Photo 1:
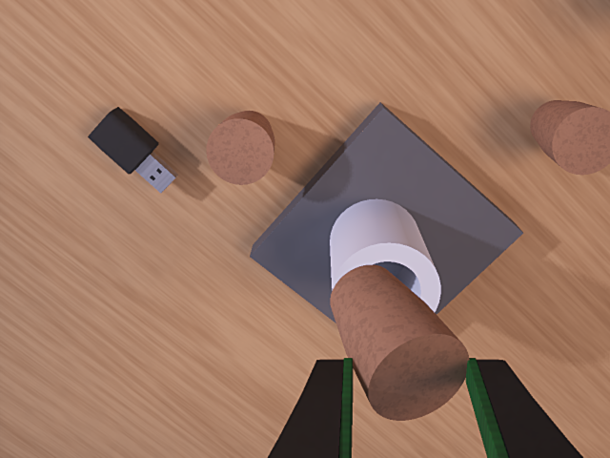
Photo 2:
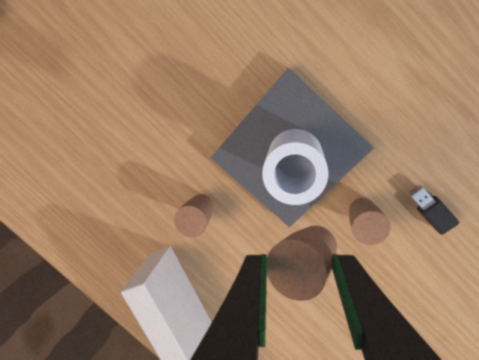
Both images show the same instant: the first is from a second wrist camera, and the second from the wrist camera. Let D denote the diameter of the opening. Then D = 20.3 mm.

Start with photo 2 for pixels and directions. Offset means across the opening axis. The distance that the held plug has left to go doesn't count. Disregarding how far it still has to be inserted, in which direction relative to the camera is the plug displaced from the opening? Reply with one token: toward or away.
away

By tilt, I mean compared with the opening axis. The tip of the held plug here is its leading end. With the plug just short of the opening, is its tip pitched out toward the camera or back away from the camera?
Back away from the camera

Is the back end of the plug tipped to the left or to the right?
left

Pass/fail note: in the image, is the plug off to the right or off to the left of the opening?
Off to the right

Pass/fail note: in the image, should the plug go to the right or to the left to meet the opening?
To the left
